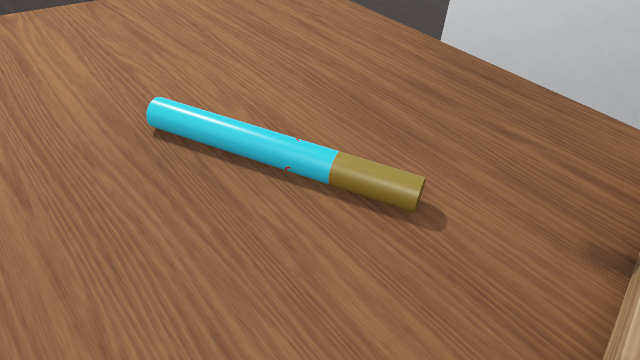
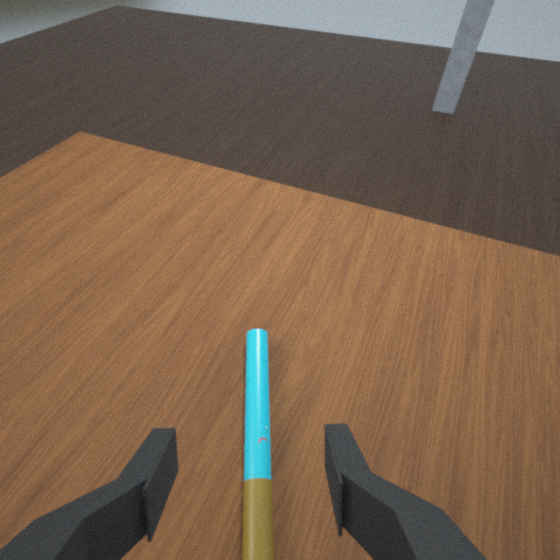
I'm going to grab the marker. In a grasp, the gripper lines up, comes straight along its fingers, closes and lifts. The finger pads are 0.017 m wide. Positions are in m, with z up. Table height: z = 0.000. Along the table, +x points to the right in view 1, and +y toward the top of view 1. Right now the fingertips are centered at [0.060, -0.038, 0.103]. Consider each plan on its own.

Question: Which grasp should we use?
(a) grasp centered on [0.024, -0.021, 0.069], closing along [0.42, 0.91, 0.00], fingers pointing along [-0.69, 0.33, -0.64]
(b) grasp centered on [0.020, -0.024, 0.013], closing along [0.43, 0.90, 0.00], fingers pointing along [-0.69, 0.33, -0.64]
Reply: (b)
